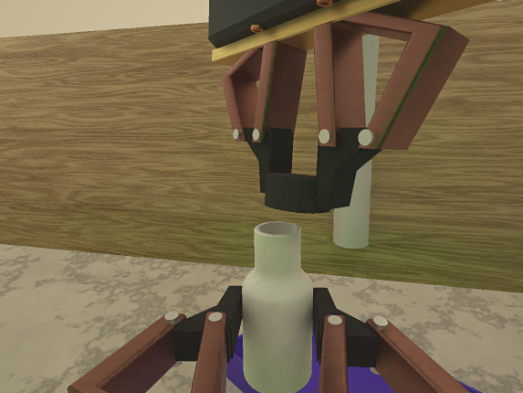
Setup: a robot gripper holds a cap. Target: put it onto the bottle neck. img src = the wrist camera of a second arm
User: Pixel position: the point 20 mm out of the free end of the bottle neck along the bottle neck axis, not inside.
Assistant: (277, 177)

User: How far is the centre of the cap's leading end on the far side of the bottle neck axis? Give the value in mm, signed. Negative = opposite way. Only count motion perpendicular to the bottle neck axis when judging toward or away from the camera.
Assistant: -2.5

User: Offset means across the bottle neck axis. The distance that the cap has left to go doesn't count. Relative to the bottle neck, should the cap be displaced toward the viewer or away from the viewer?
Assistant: Away from the viewer

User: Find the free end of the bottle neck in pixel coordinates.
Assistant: (277, 228)

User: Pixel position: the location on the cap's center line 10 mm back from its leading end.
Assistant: (299, 180)

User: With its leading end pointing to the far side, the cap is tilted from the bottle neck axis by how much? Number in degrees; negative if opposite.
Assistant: -5

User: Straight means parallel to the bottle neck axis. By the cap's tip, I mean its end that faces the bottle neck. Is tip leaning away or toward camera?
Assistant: toward

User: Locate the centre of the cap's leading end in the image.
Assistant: (297, 206)

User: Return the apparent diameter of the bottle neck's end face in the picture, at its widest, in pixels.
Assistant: 47 px

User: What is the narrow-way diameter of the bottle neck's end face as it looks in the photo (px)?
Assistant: 15 px

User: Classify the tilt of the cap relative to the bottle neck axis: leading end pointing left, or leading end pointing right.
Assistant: left

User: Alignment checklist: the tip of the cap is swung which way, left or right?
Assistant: left

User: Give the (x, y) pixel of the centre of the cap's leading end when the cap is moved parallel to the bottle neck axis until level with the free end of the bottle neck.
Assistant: (296, 230)

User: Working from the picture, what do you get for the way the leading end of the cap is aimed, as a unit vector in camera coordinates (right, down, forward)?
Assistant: [-0.09, 0.99, 0.06]

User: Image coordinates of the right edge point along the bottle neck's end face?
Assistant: (301, 228)

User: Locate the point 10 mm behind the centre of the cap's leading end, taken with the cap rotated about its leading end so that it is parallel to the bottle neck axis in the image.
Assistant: (297, 180)
